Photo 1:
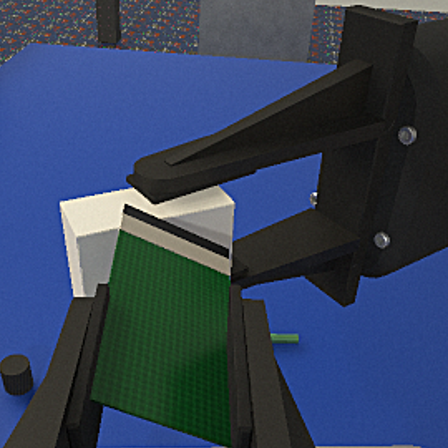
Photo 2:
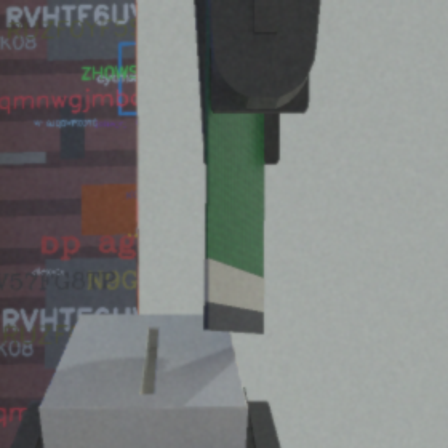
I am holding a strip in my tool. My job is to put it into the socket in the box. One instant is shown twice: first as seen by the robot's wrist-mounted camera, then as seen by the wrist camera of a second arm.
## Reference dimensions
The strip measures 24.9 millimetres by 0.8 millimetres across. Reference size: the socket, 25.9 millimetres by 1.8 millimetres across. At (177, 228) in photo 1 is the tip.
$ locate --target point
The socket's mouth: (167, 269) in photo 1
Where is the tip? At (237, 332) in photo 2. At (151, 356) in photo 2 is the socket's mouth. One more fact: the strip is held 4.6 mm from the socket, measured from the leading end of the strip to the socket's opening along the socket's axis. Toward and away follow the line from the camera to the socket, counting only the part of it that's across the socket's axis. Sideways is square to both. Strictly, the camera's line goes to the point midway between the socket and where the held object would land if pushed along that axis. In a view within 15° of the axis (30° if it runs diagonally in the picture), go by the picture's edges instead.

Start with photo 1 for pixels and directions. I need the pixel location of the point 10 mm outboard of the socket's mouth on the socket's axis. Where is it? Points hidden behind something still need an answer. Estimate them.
(183, 293)

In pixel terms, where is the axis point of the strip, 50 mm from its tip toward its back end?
(166, 407)

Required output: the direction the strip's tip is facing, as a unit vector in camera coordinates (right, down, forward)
[0.03, -0.61, 0.79]

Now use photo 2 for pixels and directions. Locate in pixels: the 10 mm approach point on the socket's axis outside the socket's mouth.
(149, 299)

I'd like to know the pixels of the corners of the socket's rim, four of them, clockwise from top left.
(149, 327), (158, 327), (153, 393), (141, 393)

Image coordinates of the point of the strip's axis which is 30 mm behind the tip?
(239, 142)

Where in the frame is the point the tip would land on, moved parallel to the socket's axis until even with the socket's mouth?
(235, 358)

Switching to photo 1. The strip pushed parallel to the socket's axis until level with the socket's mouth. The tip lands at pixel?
(169, 217)

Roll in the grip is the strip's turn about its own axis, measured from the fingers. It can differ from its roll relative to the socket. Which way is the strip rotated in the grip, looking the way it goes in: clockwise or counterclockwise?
clockwise

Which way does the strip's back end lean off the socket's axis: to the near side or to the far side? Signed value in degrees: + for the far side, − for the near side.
-11.4

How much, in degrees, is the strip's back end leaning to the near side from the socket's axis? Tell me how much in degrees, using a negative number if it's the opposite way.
11.4

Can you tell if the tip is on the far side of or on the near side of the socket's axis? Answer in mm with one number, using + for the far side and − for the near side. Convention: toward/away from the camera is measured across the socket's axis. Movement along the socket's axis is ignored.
-12.1

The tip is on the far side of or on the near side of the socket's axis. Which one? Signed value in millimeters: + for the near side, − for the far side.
12.1

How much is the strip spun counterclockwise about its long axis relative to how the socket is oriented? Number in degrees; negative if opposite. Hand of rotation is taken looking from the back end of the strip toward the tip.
-26.9

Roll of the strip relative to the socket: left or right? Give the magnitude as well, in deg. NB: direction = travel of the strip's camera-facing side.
Right, 26.9 degrees

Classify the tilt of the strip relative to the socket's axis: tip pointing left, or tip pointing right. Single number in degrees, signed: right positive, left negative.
20.8

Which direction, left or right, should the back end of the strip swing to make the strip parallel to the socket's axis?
Right

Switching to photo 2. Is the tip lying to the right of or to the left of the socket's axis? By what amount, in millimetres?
Right, 14.1 mm

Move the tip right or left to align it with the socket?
Left

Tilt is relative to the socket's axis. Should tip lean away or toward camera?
away

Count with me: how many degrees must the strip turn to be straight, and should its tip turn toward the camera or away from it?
23.6 degrees, away from the camera.
